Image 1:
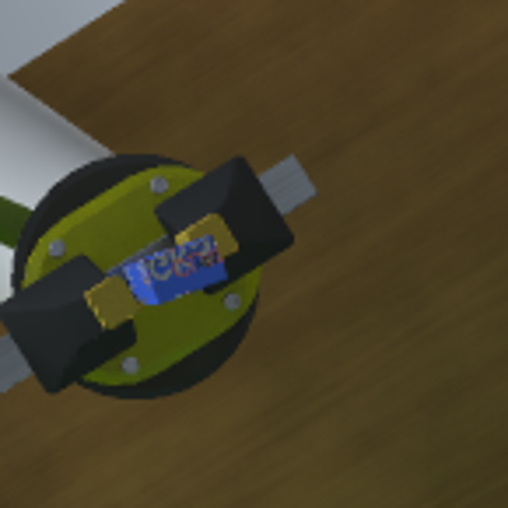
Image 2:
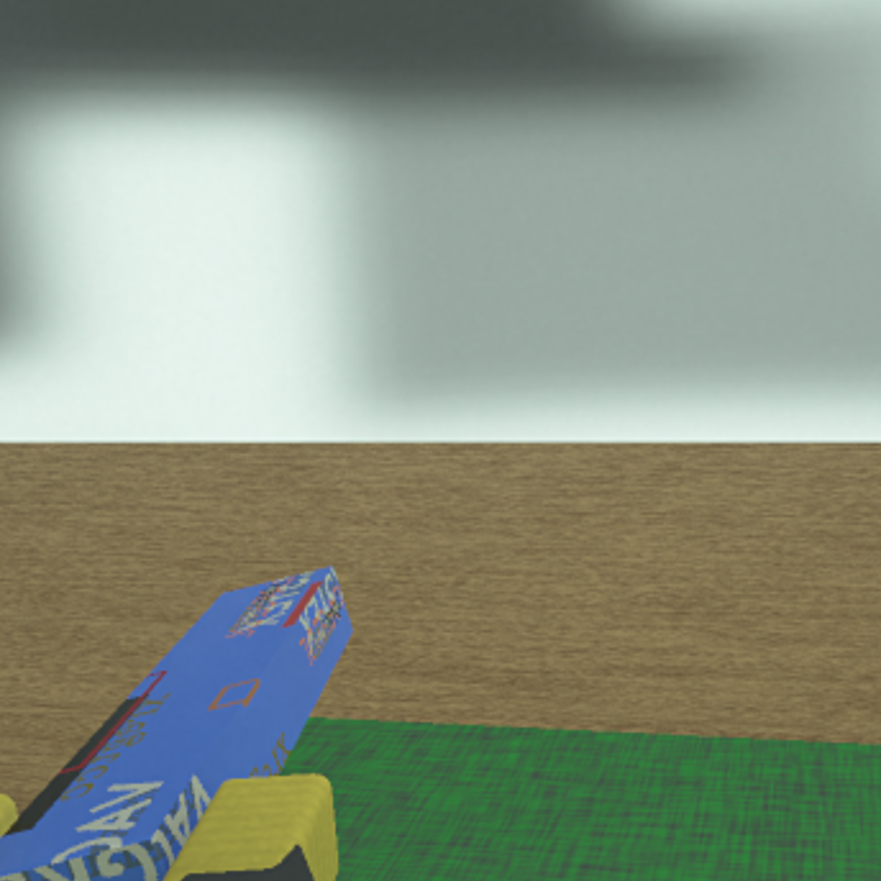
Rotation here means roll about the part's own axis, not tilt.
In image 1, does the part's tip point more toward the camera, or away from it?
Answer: Toward

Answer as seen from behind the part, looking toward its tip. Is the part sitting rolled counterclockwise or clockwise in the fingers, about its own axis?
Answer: Counterclockwise
